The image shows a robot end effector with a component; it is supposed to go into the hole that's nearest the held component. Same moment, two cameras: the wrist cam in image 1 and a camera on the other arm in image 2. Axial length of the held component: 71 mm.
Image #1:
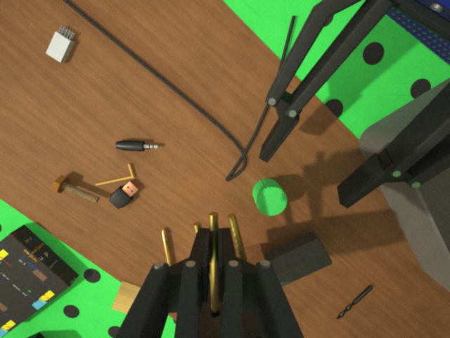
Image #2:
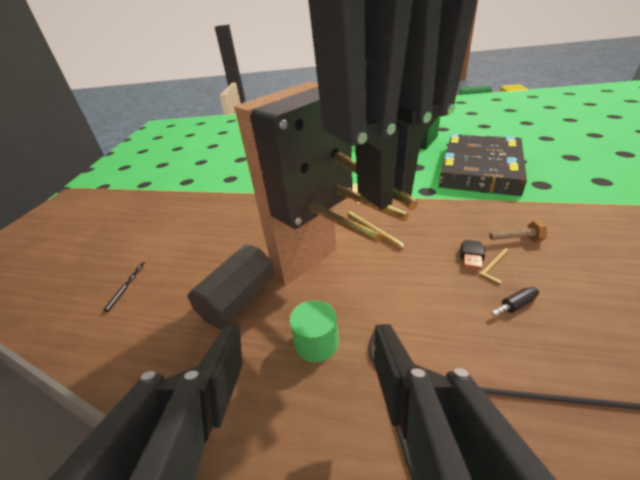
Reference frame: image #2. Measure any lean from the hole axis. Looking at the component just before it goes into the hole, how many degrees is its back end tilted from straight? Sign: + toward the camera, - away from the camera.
+11°
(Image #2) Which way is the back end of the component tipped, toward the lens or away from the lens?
Toward the lens
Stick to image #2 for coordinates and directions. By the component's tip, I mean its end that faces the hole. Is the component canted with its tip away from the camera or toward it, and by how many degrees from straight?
Tip away from the camera, 11°
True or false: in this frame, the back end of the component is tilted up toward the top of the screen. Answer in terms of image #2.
False
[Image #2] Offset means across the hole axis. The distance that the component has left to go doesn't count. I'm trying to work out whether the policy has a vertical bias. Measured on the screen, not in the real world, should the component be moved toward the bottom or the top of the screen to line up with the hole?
Top
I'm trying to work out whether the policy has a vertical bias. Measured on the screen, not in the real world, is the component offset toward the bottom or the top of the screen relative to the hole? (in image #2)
Bottom
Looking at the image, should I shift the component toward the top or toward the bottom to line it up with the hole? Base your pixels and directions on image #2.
Shift it toward the top of the image.
